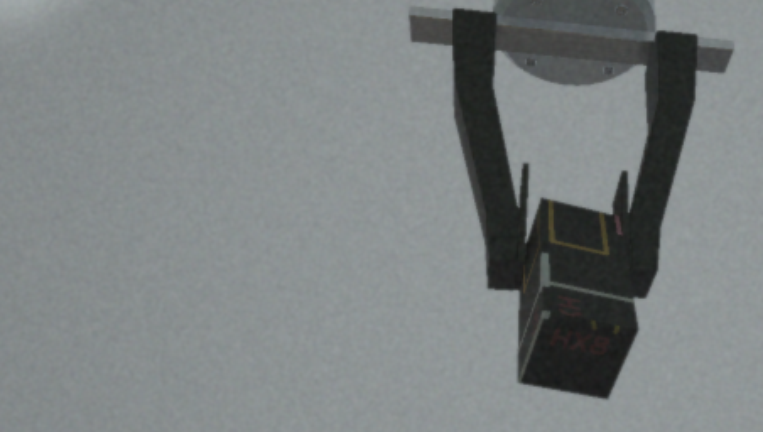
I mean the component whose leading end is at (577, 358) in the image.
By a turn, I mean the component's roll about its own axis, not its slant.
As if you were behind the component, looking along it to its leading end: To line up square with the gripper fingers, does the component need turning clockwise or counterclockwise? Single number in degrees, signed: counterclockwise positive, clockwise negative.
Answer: -11
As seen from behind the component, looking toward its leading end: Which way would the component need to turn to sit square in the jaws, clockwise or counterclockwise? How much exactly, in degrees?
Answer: Clockwise, 11°
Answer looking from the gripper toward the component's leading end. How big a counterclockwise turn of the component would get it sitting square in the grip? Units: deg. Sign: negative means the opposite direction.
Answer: -11
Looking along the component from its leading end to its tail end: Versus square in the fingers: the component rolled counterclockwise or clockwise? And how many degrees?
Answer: Clockwise, 11°
